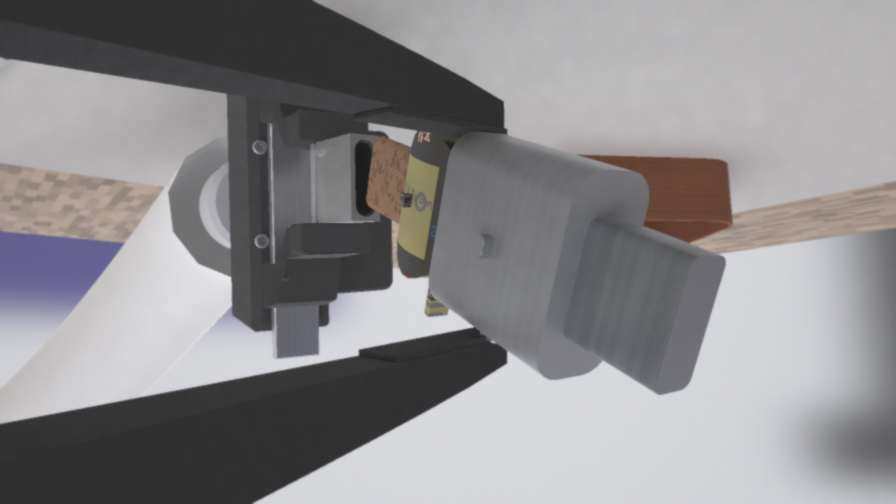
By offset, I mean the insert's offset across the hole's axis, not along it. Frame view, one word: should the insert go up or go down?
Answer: down
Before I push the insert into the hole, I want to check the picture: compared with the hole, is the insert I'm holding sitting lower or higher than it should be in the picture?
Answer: higher
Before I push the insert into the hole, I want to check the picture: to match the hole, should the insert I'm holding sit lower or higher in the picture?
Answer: lower
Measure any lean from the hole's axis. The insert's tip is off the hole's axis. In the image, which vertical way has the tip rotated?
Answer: Up
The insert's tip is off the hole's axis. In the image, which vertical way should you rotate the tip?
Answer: Down
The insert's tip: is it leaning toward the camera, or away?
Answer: away
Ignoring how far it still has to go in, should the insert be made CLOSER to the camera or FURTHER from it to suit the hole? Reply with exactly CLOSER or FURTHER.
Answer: FURTHER
